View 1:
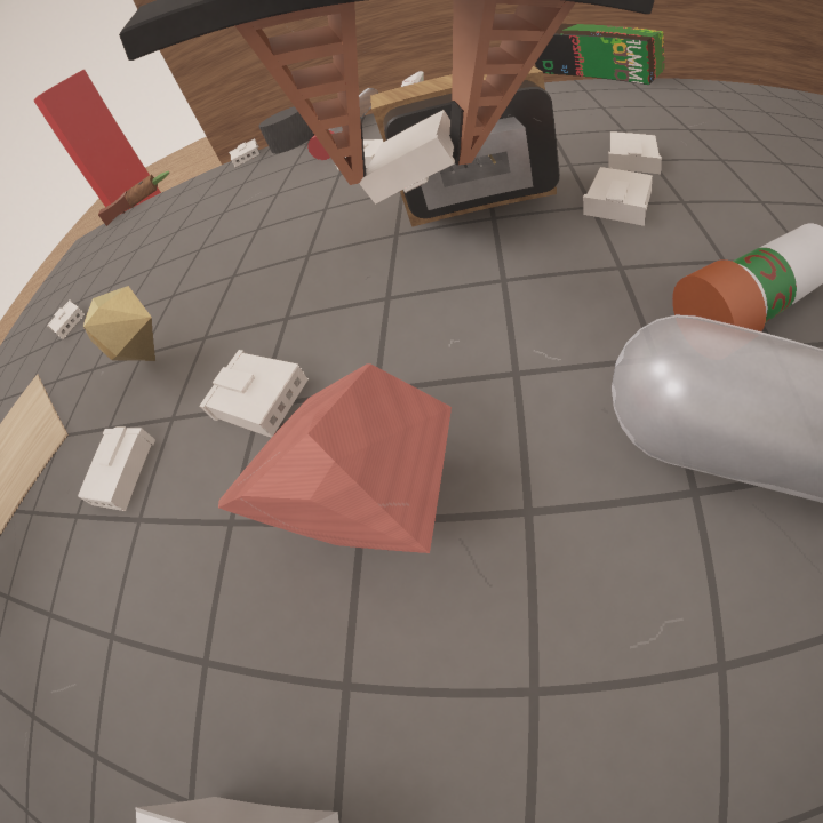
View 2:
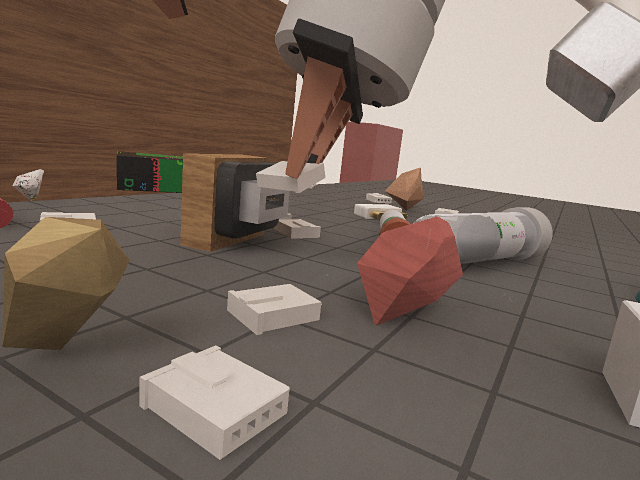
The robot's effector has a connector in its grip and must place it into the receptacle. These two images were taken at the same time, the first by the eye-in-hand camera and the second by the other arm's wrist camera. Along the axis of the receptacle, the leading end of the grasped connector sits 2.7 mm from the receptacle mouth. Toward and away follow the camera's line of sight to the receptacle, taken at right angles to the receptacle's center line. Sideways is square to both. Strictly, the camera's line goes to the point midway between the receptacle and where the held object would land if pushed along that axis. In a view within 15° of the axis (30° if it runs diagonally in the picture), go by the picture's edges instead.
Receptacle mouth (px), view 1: (475, 169)
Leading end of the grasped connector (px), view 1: (418, 136)
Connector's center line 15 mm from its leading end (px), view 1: (410, 155)
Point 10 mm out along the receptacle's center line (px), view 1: (482, 183)
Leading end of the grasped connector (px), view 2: (269, 173)
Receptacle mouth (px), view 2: (275, 201)
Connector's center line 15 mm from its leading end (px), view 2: (293, 175)
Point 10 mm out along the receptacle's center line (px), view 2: (292, 204)
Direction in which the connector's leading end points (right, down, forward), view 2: [-0.82, -0.16, 0.55]
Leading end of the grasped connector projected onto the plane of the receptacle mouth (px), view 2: (265, 172)
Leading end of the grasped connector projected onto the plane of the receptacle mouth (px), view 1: (417, 133)

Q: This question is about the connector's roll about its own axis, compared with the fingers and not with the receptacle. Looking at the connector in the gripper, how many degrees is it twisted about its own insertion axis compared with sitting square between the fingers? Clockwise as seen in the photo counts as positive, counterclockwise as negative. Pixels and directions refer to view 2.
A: -29°

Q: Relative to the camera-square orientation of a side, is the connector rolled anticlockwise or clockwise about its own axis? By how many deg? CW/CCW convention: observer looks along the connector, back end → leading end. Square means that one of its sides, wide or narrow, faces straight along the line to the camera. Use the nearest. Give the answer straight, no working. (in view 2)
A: Anticlockwise, 22 degrees

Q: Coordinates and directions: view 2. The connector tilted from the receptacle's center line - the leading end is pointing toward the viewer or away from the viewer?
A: Away

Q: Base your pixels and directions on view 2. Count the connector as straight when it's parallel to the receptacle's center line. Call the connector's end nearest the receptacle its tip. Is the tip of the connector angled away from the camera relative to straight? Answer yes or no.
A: yes

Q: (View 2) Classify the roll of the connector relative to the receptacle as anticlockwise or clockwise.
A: Anticlockwise

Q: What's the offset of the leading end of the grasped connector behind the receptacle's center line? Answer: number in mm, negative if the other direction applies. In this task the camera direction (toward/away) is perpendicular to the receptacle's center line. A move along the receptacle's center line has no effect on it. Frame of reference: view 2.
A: -15.2

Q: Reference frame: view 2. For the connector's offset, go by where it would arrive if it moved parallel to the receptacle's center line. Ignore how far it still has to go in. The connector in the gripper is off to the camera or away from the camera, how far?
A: To the camera, 15.2 mm.

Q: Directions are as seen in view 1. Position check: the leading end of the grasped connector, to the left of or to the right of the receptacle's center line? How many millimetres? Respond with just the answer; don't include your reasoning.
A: Left, 10.5 mm
